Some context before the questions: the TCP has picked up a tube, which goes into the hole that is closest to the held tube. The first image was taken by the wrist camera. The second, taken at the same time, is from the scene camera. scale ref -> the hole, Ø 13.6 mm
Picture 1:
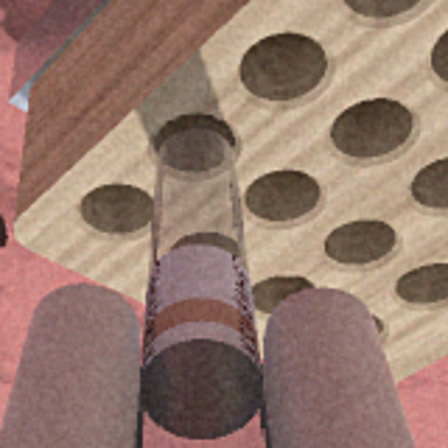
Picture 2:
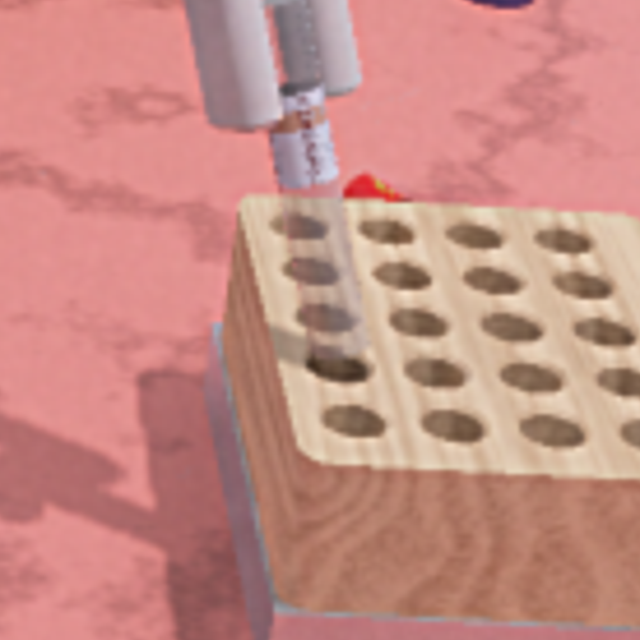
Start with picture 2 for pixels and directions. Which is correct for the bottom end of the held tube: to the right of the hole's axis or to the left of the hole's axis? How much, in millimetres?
0.0 mm

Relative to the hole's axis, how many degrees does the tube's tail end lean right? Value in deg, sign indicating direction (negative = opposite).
-19

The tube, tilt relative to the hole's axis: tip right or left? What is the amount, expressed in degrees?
19 degrees right

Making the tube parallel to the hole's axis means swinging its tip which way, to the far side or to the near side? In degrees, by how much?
11 degrees to the far side

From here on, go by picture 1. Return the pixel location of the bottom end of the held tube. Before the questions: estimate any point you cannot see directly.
[195, 162]

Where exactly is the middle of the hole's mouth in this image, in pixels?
[194, 148]

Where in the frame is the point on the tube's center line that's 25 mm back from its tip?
[197, 234]

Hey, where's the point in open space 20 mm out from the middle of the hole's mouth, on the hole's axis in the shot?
[201, 241]

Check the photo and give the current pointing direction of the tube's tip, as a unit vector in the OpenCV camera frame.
[0.02, -0.41, 0.91]

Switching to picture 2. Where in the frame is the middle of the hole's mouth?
[339, 364]

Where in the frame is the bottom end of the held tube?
[340, 351]

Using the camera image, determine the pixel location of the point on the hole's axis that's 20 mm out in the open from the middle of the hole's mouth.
[351, 284]

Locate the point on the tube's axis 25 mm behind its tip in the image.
[319, 242]

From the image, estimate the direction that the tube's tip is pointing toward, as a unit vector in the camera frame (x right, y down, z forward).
[0.21, 0.96, 0.20]

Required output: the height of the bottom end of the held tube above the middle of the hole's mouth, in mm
3.2

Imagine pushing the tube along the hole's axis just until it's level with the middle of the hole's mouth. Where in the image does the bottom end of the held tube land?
[338, 364]

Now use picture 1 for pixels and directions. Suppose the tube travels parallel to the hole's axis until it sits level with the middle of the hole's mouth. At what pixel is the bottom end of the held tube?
[194, 148]

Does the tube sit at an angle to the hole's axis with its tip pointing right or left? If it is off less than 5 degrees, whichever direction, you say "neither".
neither
